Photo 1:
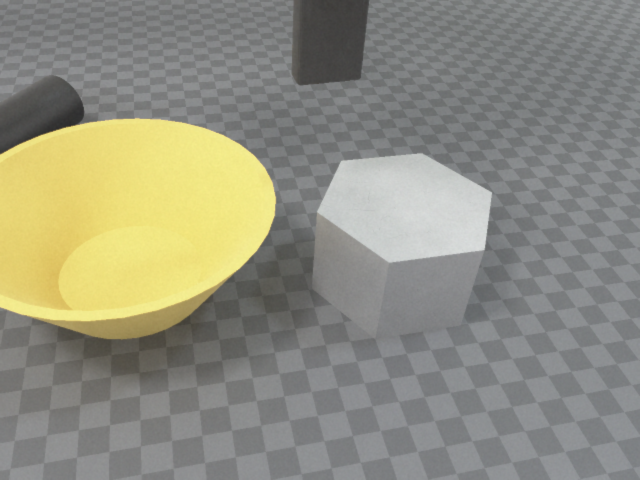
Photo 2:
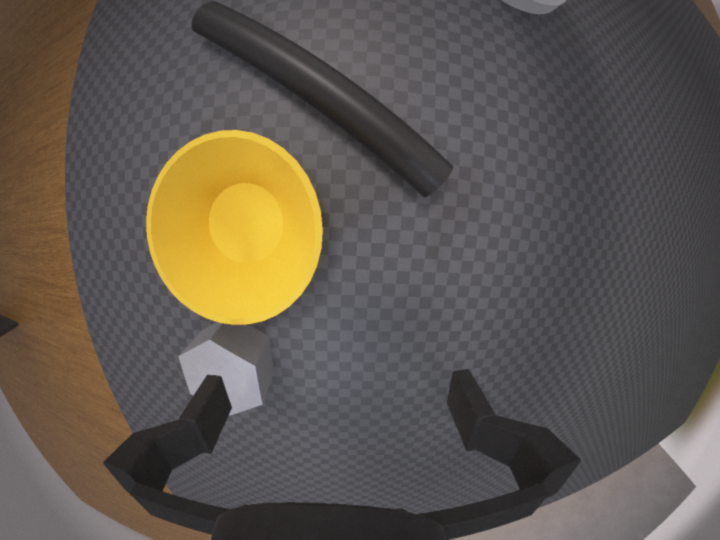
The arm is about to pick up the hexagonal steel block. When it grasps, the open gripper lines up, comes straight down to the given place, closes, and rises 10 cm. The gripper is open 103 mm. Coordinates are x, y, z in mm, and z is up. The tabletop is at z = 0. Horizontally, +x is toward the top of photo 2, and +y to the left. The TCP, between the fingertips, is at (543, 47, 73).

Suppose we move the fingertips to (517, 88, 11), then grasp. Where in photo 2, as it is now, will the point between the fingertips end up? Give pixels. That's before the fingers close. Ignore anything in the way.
(281, 363)

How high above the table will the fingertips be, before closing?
11 mm

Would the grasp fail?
Yes

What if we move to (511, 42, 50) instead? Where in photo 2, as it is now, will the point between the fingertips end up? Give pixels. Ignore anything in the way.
(348, 410)

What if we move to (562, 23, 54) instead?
(386, 338)

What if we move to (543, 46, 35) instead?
(339, 351)

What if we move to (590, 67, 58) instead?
(284, 285)
